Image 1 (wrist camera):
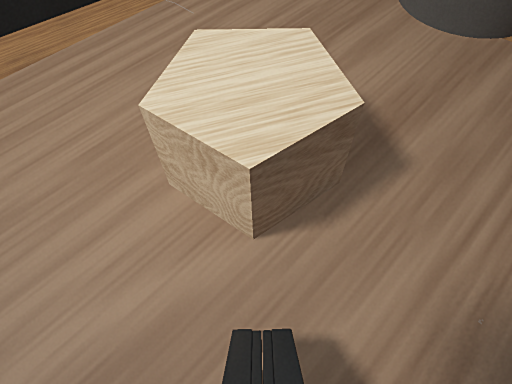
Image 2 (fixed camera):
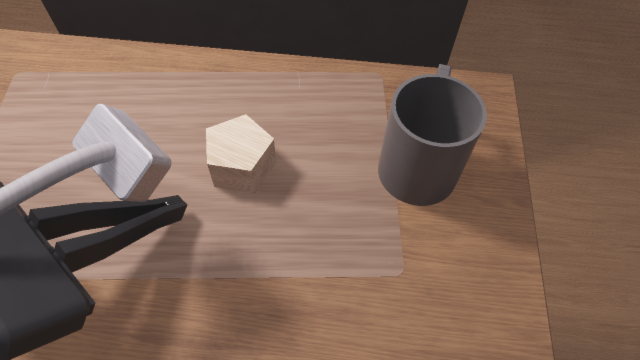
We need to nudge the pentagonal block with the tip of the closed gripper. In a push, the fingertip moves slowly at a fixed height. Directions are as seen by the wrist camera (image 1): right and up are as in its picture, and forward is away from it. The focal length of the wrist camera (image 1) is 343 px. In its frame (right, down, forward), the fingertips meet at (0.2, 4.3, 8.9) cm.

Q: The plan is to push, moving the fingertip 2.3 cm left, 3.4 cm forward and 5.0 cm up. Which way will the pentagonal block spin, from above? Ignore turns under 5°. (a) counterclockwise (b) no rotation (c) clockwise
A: c
